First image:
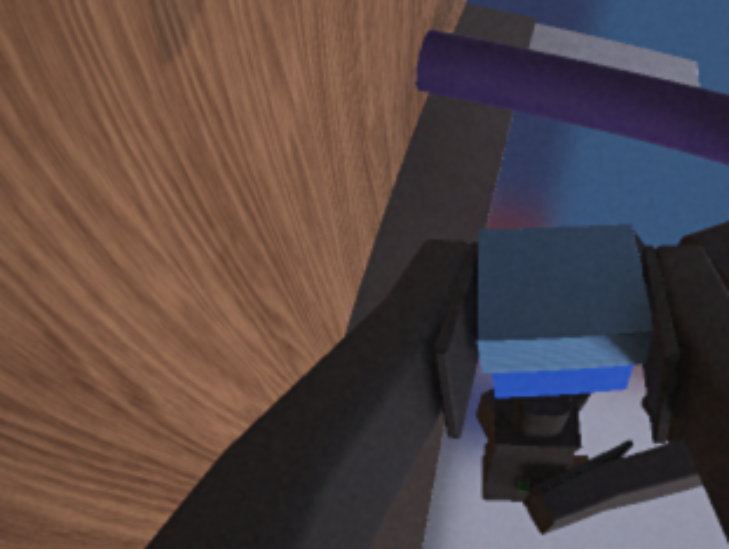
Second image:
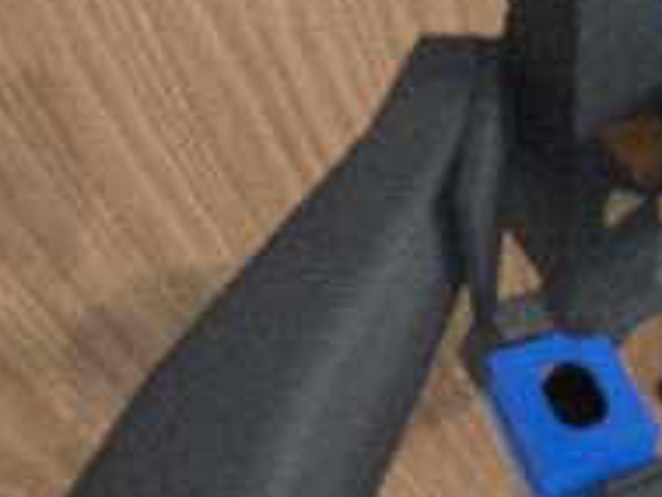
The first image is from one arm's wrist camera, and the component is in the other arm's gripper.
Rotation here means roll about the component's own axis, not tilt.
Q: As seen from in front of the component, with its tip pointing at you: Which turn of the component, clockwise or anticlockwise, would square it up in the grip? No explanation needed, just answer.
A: Anticlockwise
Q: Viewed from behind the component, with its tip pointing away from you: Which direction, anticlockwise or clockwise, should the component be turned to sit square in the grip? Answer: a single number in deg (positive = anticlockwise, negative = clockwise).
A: -27
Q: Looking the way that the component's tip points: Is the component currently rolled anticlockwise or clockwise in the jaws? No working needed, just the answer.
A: Anticlockwise
